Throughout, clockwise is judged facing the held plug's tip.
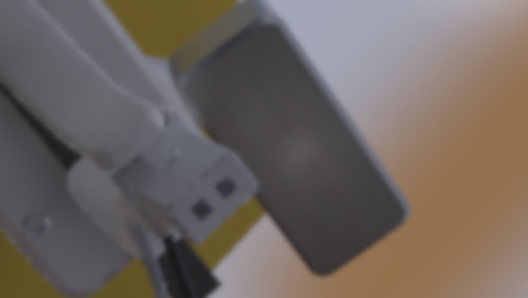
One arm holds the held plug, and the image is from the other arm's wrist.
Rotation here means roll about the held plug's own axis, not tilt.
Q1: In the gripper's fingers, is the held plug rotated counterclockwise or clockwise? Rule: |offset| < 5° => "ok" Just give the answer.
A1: ok

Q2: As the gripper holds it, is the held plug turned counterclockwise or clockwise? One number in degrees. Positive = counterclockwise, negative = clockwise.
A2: 1.5
